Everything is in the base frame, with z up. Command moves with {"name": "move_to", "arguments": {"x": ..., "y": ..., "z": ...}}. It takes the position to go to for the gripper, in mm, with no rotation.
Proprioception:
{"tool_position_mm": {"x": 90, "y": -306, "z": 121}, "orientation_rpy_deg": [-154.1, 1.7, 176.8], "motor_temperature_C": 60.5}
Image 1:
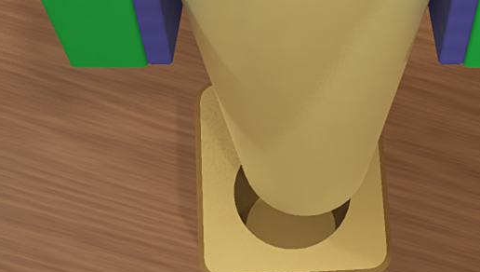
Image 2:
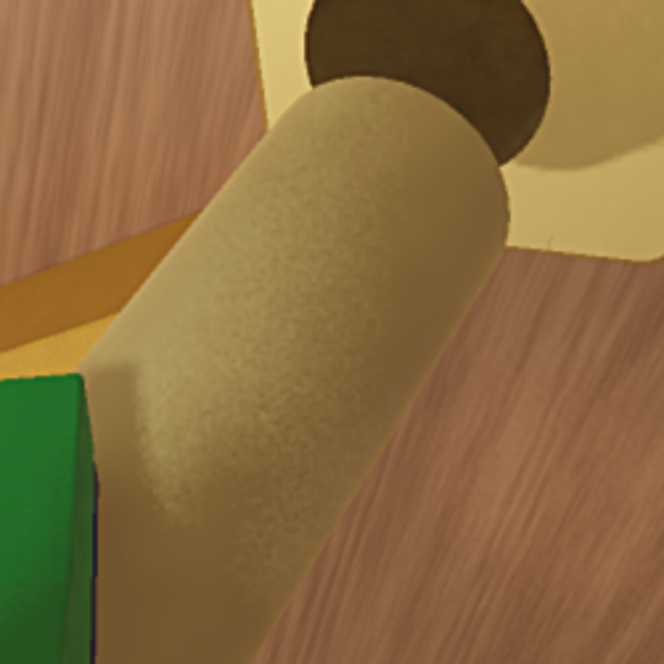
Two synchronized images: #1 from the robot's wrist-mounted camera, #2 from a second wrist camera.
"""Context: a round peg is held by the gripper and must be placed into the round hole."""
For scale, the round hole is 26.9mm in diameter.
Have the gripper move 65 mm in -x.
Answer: {"name": "move_to", "arguments": {"x": 25, "y": -306, "z": 121}}

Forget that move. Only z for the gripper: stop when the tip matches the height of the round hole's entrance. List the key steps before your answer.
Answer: Now at {"x": 90, "y": -306, "z": 121}
Move by {"x": 0, "y": 0, "z": -18}
x: 90 + 0 = 90
y: -306 + 0 = -306
z: 121 - 18 = 103
Final answer: {"name": "move_to", "arguments": {"x": 90, "y": -306, "z": 103}}

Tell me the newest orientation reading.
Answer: [-154.1, 1.7, 176.8]
